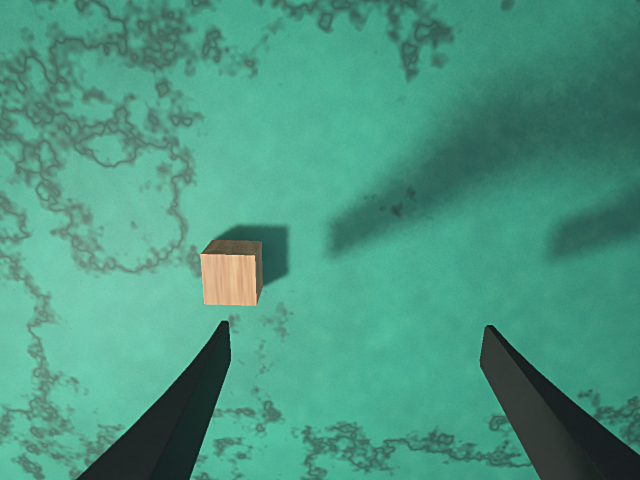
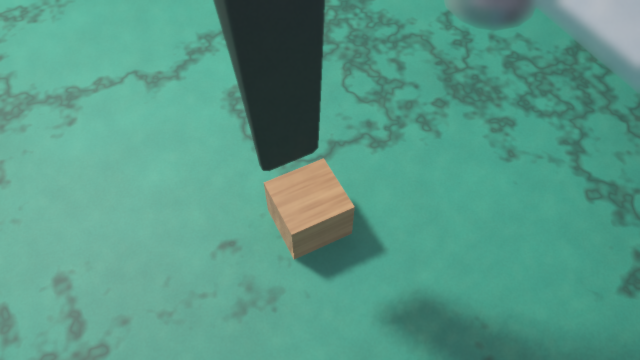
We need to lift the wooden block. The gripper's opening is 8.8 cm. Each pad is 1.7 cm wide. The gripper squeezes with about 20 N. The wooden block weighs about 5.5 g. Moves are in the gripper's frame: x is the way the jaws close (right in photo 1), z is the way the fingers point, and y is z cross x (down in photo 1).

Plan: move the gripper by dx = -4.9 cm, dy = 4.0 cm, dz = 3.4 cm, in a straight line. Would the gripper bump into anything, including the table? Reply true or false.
false

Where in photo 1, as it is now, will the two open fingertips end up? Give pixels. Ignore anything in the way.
(145, 372) and (335, 376)

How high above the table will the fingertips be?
1.5 cm
